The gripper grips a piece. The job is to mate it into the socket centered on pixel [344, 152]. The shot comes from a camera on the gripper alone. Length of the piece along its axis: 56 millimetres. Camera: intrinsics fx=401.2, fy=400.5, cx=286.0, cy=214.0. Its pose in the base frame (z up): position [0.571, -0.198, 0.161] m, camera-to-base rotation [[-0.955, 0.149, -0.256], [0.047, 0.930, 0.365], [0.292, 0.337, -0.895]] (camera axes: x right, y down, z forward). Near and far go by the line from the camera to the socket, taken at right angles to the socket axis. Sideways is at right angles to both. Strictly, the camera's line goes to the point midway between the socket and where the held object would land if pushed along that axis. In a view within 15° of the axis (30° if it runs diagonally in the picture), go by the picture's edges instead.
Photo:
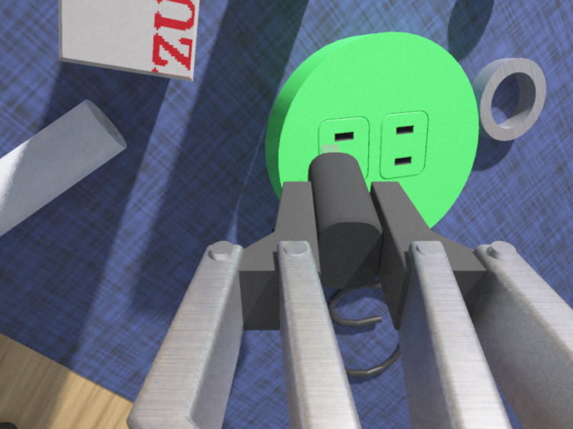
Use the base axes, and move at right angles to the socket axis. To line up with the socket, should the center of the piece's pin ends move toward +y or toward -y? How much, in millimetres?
-y, 0.9 mm
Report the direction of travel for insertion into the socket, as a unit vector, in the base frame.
[0.00, 0.00, -1.00]
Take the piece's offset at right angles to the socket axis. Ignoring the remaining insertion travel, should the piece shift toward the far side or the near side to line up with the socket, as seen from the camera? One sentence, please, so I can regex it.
It should shift toward the far side.
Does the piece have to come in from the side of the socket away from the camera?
No
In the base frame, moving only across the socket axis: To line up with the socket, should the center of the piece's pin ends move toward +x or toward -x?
-x
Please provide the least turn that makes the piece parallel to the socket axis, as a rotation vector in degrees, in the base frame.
[11, -17, 0]
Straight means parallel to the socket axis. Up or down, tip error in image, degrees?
Up 18°
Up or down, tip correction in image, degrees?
Down 18°
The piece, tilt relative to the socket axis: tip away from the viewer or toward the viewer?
away
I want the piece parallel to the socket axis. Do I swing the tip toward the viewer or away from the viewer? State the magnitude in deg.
toward, 9°
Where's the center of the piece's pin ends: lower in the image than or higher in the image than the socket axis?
lower
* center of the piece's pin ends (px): (328, 162)
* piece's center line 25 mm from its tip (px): (335, 195)
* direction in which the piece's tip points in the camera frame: [0.00, -0.53, 0.85]
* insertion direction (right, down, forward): [-0.29, -0.34, 0.90]
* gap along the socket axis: 7.4 mm
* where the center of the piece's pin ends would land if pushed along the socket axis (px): (321, 157)
